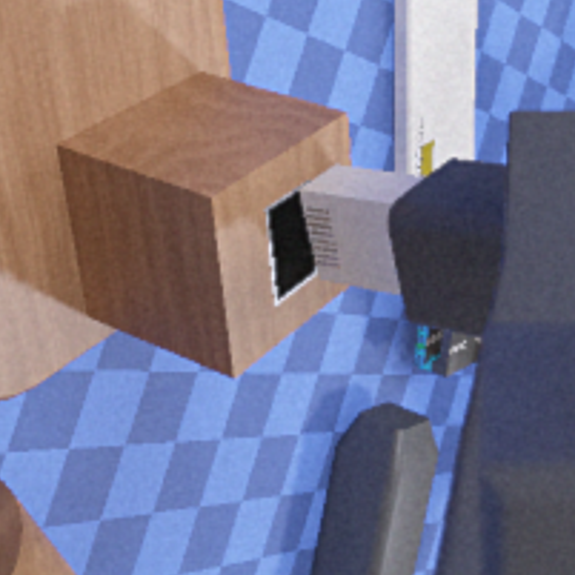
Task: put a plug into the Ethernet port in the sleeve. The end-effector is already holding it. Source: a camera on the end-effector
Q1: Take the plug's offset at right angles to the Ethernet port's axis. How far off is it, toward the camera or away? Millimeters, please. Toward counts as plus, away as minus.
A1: -3 mm
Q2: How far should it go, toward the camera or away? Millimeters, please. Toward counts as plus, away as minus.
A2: +3 mm
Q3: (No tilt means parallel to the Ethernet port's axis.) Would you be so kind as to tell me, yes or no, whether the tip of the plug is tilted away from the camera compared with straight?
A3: Yes
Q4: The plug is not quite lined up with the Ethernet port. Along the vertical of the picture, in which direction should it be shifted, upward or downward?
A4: Downward
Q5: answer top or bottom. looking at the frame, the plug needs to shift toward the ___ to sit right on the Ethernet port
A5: bottom
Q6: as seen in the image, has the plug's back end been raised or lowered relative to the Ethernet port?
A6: it's been raised.
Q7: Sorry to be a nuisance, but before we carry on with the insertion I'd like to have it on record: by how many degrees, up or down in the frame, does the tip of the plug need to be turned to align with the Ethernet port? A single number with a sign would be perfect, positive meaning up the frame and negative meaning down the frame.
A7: +7°
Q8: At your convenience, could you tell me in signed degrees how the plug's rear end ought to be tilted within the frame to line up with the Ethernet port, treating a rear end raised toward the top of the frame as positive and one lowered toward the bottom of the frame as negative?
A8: -7°
